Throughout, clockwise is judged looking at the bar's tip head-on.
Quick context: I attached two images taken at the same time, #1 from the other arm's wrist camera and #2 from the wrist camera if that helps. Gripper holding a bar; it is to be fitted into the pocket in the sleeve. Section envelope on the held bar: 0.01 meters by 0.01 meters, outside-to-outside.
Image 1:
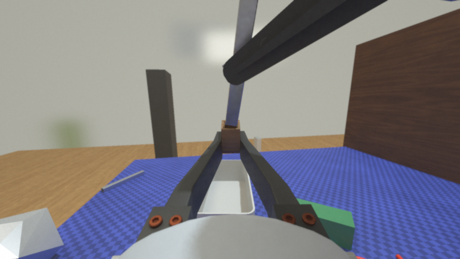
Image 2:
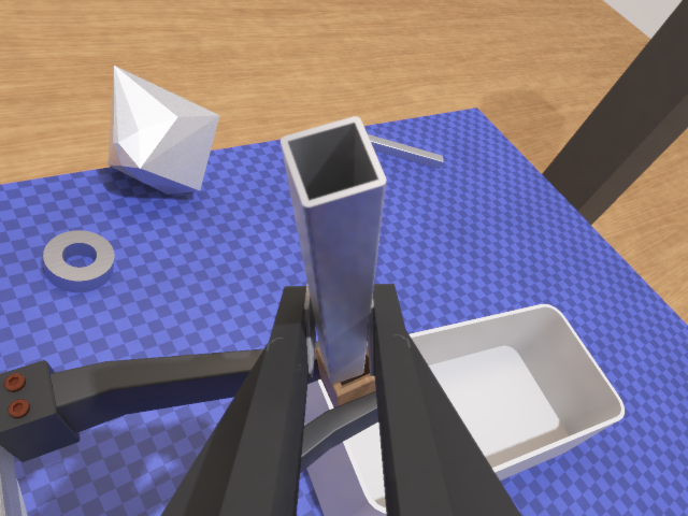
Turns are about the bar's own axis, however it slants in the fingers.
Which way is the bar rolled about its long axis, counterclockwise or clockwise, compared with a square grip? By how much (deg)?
Clockwise, 17.7°
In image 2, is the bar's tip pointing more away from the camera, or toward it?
Away
